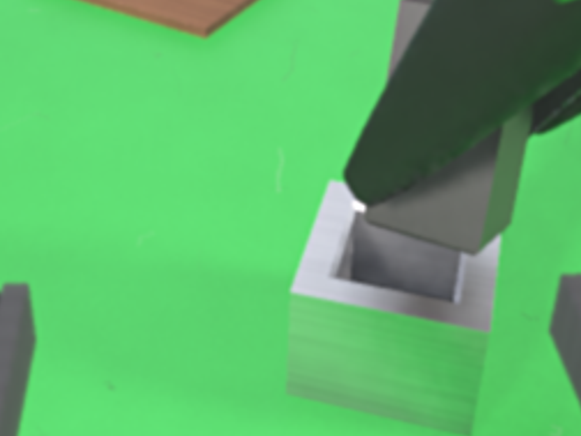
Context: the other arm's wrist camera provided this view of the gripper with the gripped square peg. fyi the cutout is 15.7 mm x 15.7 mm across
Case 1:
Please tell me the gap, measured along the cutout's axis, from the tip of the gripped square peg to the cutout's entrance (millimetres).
5.2 mm
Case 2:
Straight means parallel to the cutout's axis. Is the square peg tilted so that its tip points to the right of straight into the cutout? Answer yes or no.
no
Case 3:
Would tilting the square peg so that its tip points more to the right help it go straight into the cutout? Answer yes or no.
yes
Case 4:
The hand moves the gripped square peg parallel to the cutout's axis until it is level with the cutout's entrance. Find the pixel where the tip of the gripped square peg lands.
[433, 257]
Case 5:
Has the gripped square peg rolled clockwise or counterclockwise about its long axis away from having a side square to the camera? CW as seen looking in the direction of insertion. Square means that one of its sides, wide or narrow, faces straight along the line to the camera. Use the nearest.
clockwise
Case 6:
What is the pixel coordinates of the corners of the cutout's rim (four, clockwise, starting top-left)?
[356, 205], [465, 225], [454, 298], [334, 274]
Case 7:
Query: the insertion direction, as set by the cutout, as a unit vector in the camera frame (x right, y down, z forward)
[0.00, 0.85, 0.52]
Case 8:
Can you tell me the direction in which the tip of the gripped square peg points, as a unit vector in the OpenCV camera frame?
[-0.13, 0.97, 0.21]
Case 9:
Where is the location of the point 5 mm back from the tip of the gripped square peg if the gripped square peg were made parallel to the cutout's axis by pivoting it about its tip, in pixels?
[441, 197]
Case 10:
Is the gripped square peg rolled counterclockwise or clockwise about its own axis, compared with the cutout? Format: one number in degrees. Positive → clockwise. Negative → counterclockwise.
15
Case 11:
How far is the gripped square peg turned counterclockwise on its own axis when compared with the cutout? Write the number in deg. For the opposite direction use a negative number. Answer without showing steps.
-15
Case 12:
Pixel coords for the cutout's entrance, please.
[402, 249]
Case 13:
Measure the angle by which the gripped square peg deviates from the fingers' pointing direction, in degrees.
45°
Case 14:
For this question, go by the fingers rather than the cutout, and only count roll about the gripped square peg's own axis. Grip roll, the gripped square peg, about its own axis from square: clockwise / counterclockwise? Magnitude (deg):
counterclockwise, 25°
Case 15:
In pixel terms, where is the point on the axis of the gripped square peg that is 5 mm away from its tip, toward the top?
[444, 191]
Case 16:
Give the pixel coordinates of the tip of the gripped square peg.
[437, 227]
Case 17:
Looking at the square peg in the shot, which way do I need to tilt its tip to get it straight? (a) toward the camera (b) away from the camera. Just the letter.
b
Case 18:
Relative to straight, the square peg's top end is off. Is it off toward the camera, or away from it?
away
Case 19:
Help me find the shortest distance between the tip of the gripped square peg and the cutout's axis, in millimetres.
4.3 mm
